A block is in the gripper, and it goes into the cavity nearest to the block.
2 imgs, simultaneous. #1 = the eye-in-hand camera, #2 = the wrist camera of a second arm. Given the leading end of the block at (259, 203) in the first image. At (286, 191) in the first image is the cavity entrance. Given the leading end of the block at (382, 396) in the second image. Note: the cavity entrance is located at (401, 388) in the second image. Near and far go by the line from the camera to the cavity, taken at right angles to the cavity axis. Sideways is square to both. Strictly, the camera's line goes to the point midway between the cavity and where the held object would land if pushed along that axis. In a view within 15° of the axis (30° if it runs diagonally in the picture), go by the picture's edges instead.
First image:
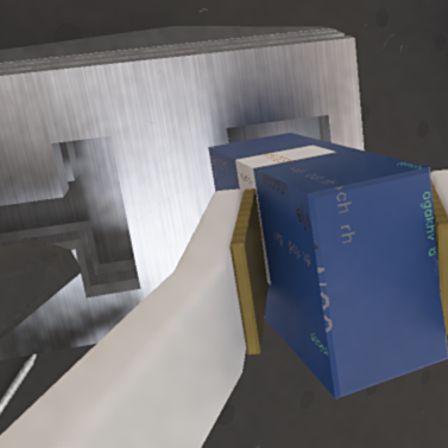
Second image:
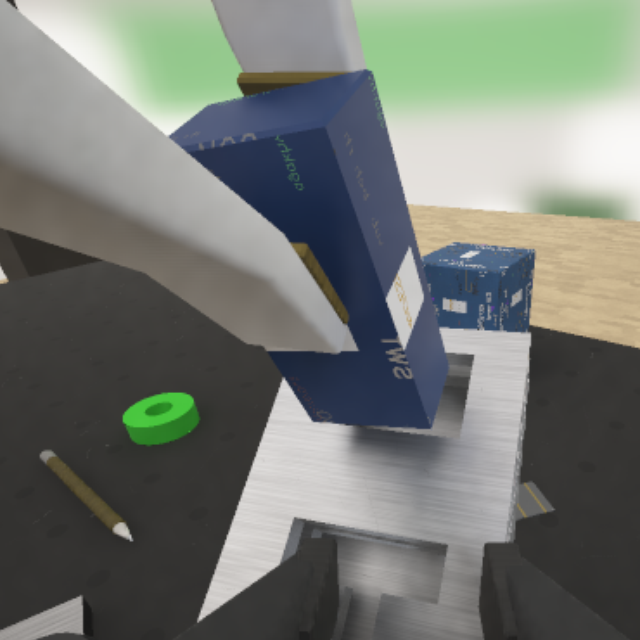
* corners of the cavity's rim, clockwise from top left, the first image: (226, 127), (328, 114), (341, 249), (246, 265)
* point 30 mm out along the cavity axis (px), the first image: (300, 231)
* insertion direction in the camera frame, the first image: [-0.20, -0.26, 0.94]
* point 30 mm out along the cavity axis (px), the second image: (374, 330)
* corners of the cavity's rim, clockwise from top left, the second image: (351, 345), (474, 354), (459, 438), (328, 423)
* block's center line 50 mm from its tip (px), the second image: (306, 226)
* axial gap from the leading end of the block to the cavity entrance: 10.6 mm
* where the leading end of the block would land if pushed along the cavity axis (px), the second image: (391, 412)
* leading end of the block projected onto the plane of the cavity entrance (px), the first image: (256, 191)

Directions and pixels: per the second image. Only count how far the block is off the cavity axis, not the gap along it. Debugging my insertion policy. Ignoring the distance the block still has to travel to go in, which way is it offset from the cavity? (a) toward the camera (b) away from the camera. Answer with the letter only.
a

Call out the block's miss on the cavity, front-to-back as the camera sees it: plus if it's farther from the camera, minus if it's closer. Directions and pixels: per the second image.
-5.7 mm

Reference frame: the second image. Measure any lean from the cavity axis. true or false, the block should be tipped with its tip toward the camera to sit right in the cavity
false

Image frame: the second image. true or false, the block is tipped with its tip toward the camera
true

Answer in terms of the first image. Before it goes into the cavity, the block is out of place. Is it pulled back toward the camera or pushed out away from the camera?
Pulled back
